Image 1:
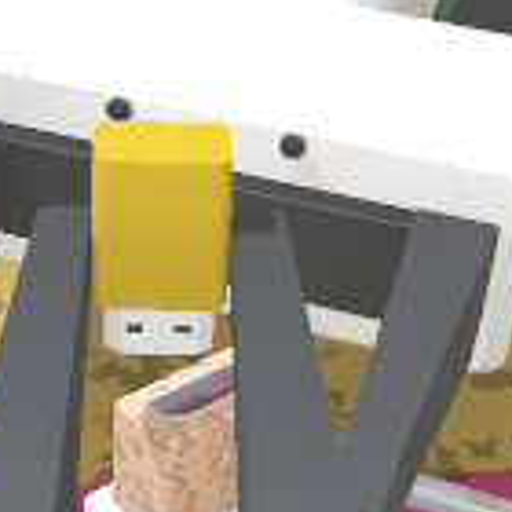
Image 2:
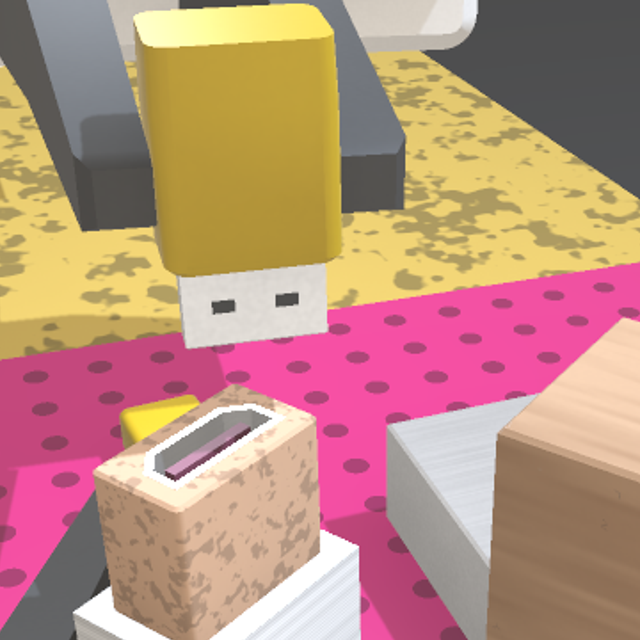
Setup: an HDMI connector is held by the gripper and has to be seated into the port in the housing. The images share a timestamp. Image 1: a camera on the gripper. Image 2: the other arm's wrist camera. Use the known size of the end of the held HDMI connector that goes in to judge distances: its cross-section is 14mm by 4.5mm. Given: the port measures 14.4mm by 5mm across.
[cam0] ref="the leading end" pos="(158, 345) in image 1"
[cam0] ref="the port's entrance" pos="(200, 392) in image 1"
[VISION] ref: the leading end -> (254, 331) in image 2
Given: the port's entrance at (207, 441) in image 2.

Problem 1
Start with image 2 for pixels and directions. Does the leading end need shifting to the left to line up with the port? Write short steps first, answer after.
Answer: Leading end at (254, 331), port at (207, 441)
Gap along the axis ≈ 10.1 mm
Pushed straight in, it lands at (259, 417)
Its miss has a component of 53.8 px to the right
Scale that way ≈ 9.88 px/mm
Offset = 53.8 / 9.88 = 5.4 mm
Answer: Yes
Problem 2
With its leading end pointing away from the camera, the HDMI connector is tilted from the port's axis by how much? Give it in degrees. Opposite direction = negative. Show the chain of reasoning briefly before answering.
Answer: If it were straight, the HDMI connector would be seen about 61° from end-on
It's seen about 61° from end-on
Its rear end leans 61 - 61 = 0°
Answer: 0
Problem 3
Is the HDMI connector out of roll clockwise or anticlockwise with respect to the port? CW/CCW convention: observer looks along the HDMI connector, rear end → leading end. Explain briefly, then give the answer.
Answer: Across its leading end, its midline runs from (183, 339) to (322, 323)
Matched to the port, that would run from (205, 359) to (298, 305)
So it's rolled about 39° clockwise
Answer: Clockwise
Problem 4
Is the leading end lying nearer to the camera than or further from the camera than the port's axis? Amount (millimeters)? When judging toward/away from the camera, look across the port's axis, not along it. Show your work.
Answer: Image 2: leading end at (254, 331), port at (207, 441)
Image 1: leading end at (158, 345), port at (200, 392)
Let g be the gap along the axis, d the offset away from image 2's camera, and s the offset to the right in image 2
s ≈ 5.4 mm
In image 2 it looks 10.5 mm out along the axis: 0.84 g + 0.54 d - 0.01 s = 10.5
In image 1 it looks 5.9 mm out along the axis: 0.79 g - 0.62 d + 0.06 s = 5.9
Solving: g = 10.1 mm, d = 3.9 mm
Answer: Further, 3.9 mm
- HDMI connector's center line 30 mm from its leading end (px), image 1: (162, 141)
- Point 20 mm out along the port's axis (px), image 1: (206, 269)
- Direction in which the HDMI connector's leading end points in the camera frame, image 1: [-0.03, 0.84, 0.55]
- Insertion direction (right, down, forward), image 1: [-0.03, 0.84, 0.55]
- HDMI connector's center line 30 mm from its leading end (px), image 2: (233, 24)
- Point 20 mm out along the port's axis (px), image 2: (190, 260)
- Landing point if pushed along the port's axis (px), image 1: (156, 406)
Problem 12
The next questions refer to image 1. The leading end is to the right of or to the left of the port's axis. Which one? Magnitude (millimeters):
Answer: Left, 5.8 mm
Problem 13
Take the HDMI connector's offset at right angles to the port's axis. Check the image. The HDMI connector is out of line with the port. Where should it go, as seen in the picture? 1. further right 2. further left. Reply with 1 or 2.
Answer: 1
